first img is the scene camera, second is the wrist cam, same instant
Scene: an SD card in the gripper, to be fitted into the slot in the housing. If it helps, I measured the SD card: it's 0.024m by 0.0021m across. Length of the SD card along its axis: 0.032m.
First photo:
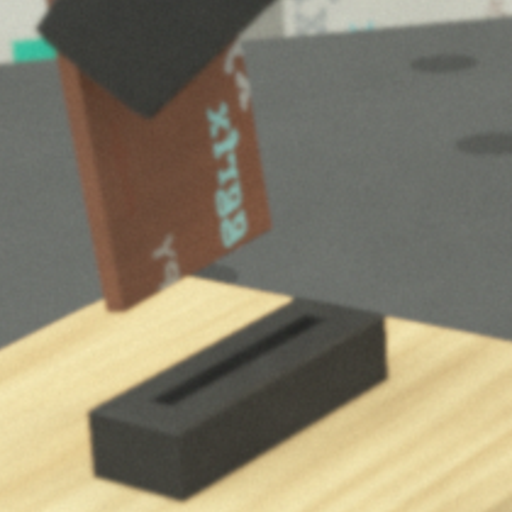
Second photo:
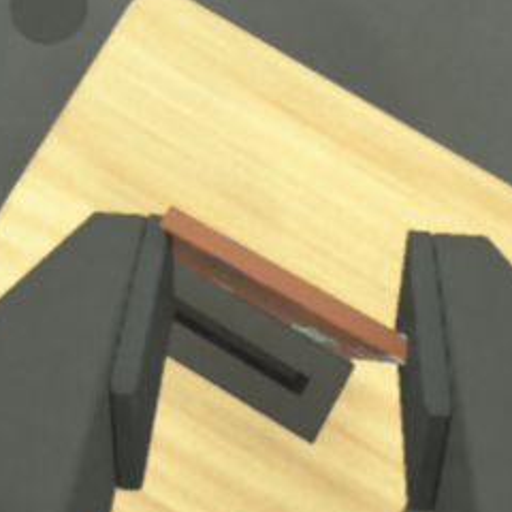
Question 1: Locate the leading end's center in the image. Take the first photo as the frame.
[192, 270]
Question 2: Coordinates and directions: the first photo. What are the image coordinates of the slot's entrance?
[241, 358]
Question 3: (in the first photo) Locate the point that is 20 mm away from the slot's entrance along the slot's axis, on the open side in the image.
[228, 155]
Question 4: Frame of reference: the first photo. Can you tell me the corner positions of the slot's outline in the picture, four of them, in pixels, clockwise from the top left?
[149, 401], [305, 314], [327, 319], [171, 406]
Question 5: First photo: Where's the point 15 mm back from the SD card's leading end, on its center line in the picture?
[164, 119]
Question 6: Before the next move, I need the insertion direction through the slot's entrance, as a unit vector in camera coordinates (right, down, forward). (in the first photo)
[0.11, 0.92, 0.38]
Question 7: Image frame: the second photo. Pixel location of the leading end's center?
[262, 299]
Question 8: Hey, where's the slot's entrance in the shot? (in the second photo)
[219, 335]
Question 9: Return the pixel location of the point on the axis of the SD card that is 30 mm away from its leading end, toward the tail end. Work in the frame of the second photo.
[284, 284]
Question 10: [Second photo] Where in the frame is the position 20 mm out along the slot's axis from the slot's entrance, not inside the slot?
[216, 357]
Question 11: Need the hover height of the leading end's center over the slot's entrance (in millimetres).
7.1 mm
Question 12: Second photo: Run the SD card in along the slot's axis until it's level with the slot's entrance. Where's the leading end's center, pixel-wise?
[260, 294]
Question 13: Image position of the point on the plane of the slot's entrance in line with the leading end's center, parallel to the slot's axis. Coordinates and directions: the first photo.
[197, 339]
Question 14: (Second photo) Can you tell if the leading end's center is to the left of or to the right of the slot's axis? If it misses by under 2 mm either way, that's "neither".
right
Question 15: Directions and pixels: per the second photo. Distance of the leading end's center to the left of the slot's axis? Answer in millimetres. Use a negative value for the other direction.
-5.1
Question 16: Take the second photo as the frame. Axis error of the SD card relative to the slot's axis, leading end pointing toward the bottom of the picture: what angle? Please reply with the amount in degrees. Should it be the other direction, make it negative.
6
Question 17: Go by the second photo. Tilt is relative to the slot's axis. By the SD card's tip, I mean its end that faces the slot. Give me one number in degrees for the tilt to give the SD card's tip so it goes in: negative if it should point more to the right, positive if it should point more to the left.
-2°
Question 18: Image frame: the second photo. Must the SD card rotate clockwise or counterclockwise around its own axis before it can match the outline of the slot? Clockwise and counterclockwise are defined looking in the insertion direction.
clockwise
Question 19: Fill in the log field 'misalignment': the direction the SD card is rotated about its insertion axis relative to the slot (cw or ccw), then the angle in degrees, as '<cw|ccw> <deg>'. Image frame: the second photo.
ccw 2
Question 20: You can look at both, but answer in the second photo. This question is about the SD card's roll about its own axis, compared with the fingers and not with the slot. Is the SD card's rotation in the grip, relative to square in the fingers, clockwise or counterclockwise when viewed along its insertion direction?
Clockwise
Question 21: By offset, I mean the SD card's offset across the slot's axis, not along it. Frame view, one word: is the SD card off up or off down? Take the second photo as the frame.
up
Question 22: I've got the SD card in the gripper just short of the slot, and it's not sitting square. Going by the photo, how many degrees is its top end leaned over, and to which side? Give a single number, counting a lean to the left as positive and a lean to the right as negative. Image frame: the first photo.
6°
